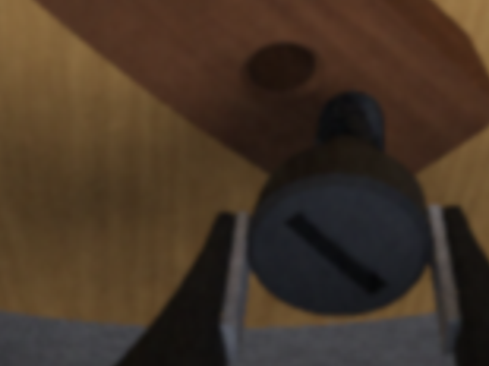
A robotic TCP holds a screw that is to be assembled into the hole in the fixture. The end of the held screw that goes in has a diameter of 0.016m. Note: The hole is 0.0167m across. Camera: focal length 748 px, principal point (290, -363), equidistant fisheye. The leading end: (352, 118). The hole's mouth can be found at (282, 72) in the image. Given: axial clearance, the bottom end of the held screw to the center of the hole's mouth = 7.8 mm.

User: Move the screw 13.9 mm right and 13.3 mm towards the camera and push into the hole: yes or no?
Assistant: No. That move goes the wrong way. Swing the screw's rear end 8° right and 26° away from the camera, pivoting on its leading end. Move the screw 13.9 mm left and 13.3 mm towards the camera. Then push it straight in.
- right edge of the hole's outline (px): (316, 65)
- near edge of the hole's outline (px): (276, 48)
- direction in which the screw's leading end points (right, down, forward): [0.11, 0.27, 0.96]
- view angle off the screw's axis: 21°
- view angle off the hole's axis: 42°
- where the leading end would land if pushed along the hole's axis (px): (346, 97)
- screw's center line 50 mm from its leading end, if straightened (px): (398, 279)
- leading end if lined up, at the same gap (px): (286, 93)
